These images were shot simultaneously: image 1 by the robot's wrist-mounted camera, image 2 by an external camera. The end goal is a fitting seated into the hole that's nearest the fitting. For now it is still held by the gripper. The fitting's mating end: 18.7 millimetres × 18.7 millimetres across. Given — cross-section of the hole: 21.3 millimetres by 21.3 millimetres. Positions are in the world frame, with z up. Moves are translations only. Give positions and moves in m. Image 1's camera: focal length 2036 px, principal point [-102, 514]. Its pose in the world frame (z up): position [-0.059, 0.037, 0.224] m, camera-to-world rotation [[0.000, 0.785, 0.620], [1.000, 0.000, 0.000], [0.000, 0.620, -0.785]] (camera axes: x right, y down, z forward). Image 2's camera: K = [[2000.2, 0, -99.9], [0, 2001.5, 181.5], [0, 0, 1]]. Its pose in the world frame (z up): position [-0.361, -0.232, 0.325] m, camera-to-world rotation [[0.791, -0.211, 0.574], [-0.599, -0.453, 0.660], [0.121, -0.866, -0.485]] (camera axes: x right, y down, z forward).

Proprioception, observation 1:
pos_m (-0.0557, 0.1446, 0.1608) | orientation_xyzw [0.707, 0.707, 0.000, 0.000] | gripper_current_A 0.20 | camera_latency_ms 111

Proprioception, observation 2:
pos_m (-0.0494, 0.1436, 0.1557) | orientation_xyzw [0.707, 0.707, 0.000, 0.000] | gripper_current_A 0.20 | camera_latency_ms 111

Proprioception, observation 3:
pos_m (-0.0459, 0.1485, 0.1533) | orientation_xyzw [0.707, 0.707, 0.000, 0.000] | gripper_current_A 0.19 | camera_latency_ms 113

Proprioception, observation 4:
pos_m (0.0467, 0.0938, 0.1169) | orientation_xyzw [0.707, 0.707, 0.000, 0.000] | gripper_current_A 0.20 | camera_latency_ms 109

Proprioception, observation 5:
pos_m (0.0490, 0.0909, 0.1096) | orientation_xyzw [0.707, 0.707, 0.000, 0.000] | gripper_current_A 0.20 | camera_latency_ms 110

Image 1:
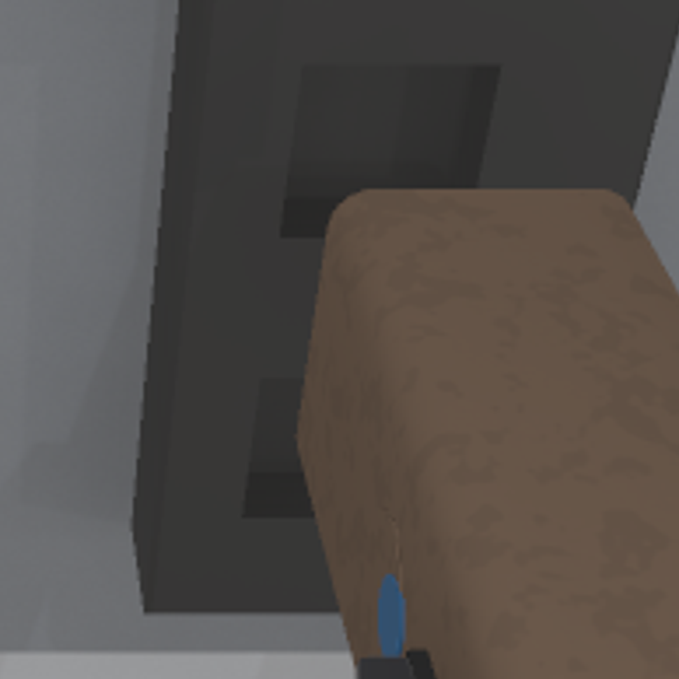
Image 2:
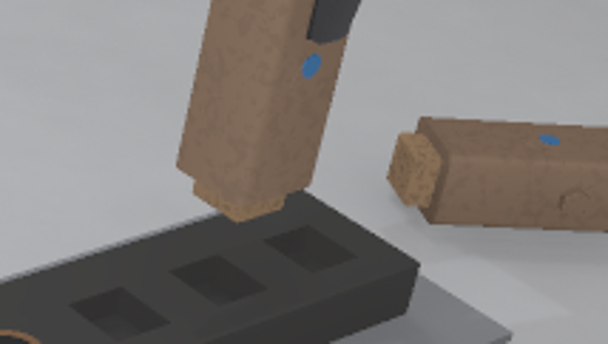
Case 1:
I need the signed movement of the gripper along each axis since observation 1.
(0.1047, -0.0537, -0.0512)

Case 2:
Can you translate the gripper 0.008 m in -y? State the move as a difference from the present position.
(0.0000, -0.0080, 0.0000)
